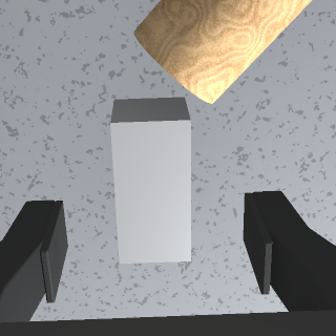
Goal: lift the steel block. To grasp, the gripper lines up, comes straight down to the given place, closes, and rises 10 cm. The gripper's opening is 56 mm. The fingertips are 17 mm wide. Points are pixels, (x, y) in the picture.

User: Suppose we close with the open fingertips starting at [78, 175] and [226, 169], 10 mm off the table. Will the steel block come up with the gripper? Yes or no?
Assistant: Yes
